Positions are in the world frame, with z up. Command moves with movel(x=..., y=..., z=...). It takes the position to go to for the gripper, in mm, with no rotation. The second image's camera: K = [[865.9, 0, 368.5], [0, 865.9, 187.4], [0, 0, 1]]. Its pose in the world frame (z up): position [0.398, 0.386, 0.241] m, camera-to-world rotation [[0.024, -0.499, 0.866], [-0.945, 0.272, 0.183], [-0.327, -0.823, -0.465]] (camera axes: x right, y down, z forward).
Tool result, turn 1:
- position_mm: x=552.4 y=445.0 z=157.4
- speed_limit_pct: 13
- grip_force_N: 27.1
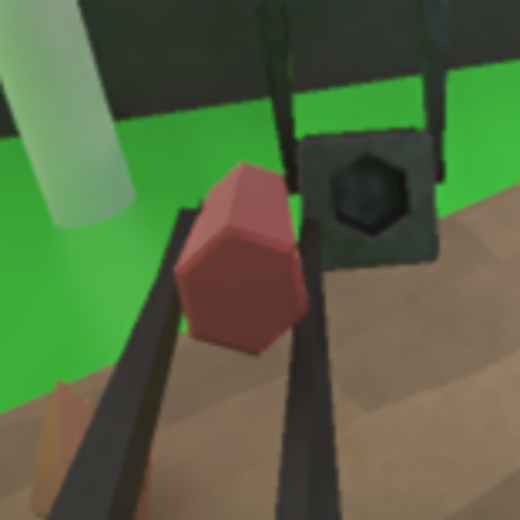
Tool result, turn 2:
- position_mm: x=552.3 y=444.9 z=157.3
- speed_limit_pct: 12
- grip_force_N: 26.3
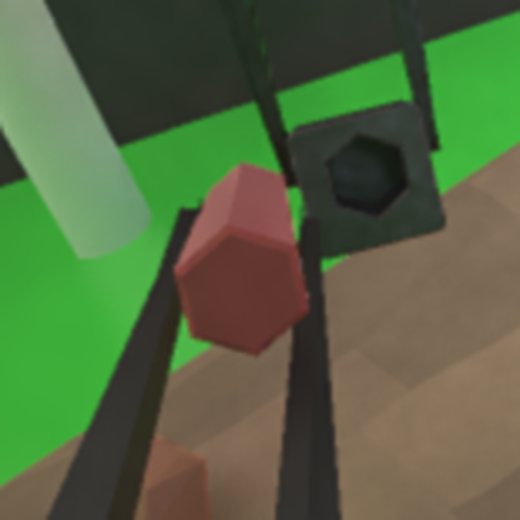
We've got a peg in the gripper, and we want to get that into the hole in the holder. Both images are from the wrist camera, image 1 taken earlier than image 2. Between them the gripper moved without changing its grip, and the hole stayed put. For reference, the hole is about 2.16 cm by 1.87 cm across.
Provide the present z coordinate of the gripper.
157.3 mm
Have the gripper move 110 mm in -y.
movel(x=552.3, y=334.9, z=157.3)
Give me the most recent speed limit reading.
12%
